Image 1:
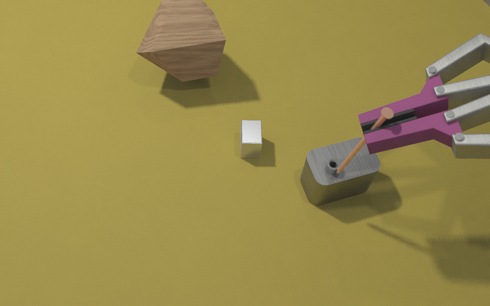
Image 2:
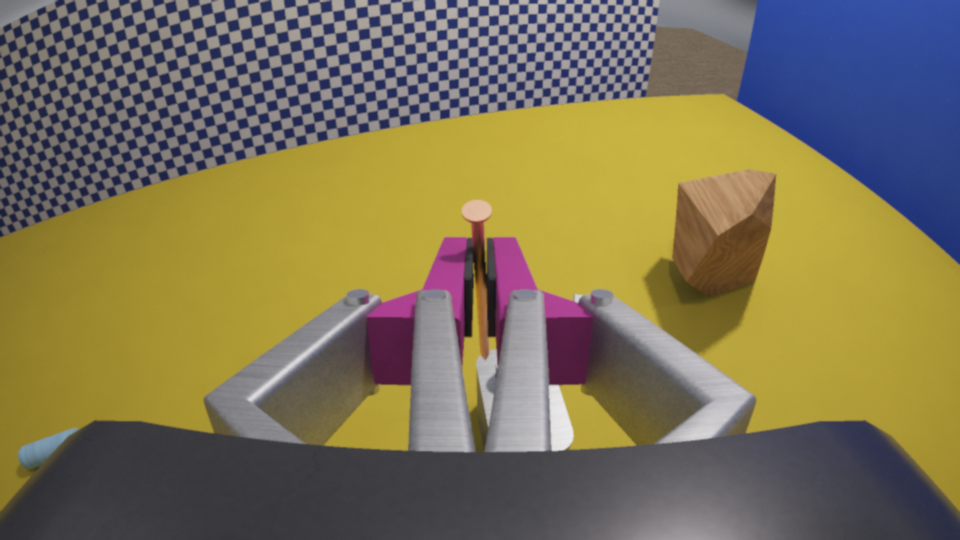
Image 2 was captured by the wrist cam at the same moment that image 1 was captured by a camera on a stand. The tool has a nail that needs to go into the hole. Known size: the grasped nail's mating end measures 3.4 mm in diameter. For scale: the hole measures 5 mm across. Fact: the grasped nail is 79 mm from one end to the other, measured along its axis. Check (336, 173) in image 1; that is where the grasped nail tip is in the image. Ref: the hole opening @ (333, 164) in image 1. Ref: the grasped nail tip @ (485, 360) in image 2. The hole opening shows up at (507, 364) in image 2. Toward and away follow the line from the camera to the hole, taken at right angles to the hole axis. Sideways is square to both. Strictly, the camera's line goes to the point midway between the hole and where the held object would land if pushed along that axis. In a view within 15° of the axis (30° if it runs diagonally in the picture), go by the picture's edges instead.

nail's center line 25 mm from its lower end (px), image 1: (350, 156)
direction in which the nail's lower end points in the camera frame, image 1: [-0.23, 0.47, 0.85]
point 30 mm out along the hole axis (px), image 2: (511, 310)
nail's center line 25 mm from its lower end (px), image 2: (483, 325)
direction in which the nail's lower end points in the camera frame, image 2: [0.04, 0.62, 0.78]
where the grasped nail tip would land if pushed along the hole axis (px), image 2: (485, 363)
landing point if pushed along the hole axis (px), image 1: (336, 174)
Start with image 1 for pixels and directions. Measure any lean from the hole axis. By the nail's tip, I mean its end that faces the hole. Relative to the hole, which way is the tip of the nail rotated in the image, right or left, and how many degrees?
Left, 10 degrees
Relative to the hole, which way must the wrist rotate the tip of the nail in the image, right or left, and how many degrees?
Right, 10 degrees
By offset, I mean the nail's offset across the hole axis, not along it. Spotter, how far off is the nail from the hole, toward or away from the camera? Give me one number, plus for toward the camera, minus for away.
+7.4 mm
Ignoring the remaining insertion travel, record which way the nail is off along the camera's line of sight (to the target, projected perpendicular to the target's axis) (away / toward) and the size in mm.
Toward, 7.4 mm
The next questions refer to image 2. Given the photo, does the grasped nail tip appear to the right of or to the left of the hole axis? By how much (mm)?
8.7 mm left
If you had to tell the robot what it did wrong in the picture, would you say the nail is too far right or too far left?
I'd say it's too far left.
